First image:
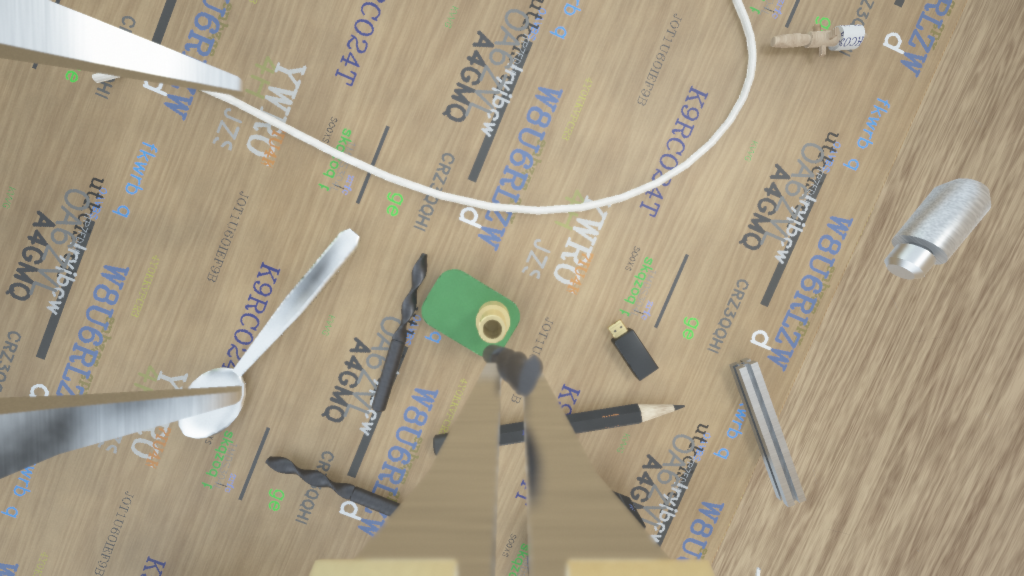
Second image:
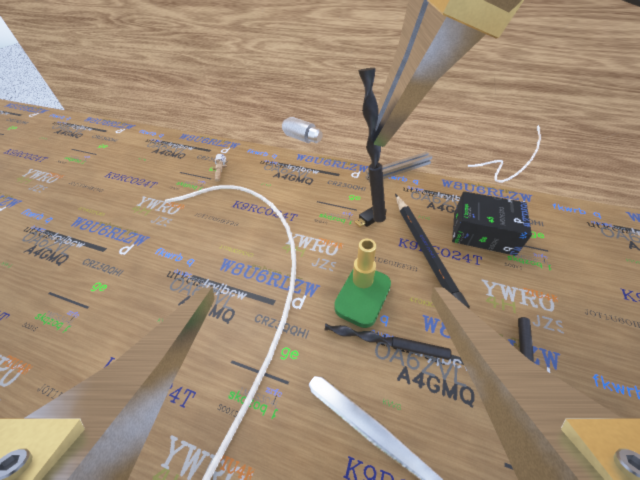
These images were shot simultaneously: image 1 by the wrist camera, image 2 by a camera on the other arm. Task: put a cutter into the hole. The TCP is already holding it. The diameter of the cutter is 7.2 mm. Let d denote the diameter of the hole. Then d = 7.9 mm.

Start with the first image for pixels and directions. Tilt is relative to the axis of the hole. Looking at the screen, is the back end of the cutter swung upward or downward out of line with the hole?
upward

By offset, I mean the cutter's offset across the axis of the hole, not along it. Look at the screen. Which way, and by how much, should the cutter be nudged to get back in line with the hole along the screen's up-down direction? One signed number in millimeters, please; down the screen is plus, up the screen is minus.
-5.5 mm

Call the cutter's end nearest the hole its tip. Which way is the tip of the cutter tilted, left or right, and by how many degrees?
Left, 5 degrees

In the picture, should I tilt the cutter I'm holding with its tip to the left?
No
